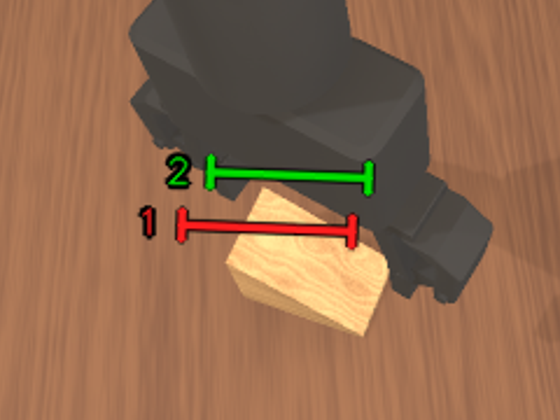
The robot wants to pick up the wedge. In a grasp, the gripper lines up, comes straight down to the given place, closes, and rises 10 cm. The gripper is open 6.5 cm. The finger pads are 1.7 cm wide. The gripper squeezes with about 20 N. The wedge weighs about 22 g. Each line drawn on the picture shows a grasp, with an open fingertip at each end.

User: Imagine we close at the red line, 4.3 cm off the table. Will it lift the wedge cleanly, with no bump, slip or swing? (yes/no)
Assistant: no
